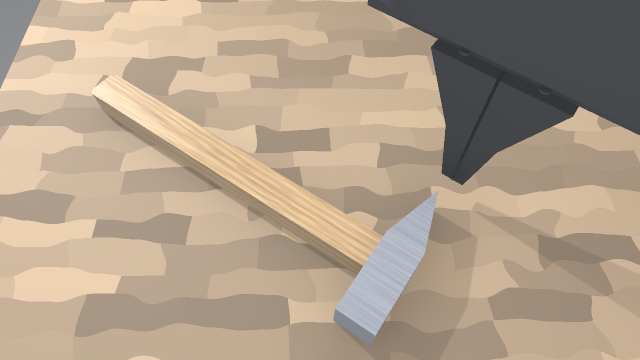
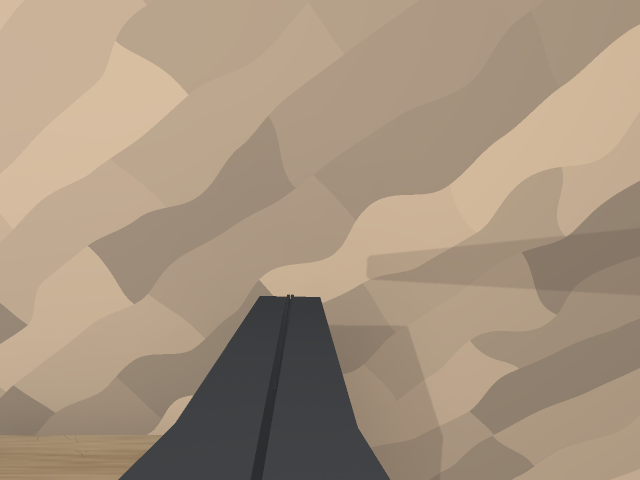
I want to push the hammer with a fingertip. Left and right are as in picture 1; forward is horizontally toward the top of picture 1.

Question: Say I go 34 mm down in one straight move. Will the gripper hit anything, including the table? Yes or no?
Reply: Yes
